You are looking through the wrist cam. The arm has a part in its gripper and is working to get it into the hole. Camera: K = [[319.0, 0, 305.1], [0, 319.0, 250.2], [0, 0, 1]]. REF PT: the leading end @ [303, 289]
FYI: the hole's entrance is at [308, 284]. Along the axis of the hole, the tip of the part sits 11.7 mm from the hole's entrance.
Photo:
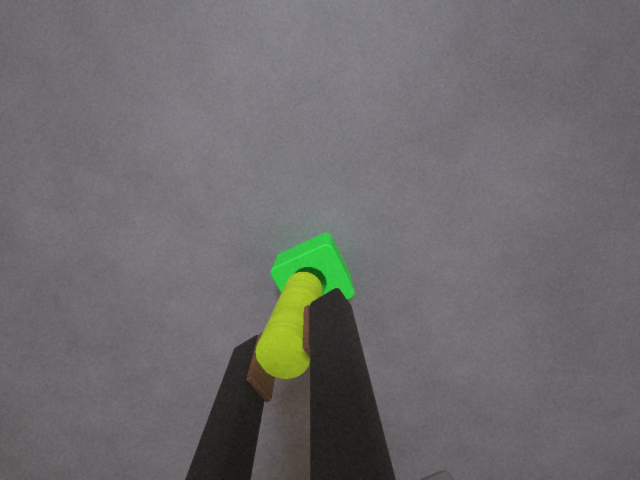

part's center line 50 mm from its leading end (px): [283, 351]
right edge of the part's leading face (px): [322, 292]
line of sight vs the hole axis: 24 degrees
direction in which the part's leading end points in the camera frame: [0.12, -0.29, 0.95]
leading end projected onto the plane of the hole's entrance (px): [305, 279]
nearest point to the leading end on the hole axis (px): [307, 294]

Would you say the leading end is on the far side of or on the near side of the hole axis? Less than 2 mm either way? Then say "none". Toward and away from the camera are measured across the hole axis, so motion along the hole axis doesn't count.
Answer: near side

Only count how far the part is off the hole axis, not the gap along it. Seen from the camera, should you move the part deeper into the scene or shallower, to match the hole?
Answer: Deeper

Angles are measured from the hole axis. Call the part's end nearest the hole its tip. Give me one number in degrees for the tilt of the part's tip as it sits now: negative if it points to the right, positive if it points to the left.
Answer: -4°

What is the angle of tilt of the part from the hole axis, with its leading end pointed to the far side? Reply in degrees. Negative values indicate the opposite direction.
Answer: 1
